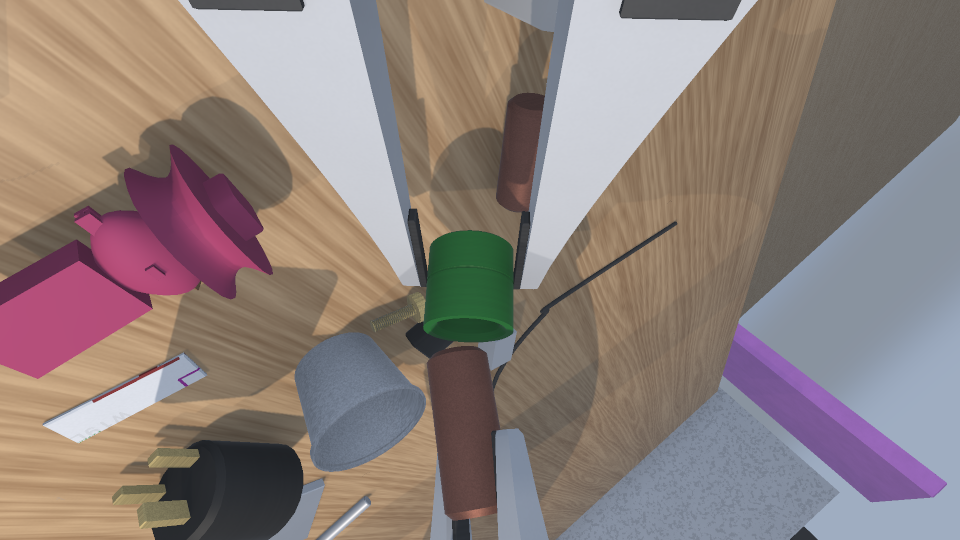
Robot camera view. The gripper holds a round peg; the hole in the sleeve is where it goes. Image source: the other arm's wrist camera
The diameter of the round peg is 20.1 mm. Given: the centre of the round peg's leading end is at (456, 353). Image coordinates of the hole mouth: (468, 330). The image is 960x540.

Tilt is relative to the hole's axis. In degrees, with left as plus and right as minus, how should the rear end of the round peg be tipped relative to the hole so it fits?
+11°
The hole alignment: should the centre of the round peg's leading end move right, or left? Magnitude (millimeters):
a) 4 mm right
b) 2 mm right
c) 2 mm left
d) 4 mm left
a
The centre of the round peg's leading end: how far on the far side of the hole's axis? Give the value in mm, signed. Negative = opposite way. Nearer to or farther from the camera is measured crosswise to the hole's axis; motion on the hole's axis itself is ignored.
4
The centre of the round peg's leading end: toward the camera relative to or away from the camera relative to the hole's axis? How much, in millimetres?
Away, 4 mm
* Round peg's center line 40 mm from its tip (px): (475, 484)
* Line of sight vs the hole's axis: 73°
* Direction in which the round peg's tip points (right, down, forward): [-0.17, -0.90, 0.41]
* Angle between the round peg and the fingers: 6°
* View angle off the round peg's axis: 75°
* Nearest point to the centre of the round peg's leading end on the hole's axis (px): (467, 350)
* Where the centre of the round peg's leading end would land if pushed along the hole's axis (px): (457, 333)
